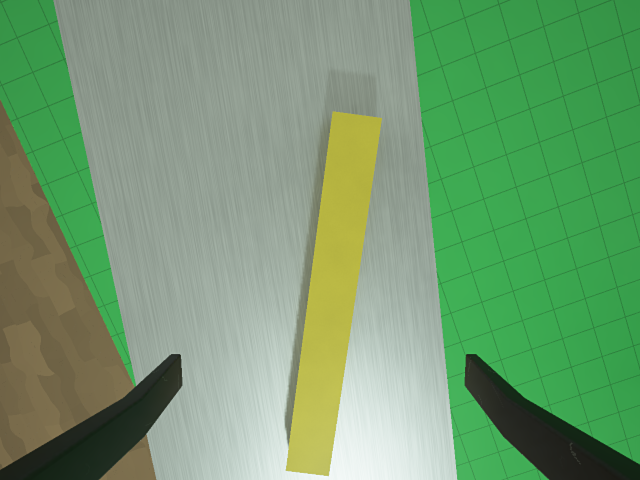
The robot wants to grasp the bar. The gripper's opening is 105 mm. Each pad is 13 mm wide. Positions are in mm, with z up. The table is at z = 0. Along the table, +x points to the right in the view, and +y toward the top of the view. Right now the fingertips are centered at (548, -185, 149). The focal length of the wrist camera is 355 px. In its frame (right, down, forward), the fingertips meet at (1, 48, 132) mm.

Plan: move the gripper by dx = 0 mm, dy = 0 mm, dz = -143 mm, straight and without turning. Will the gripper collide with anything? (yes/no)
no
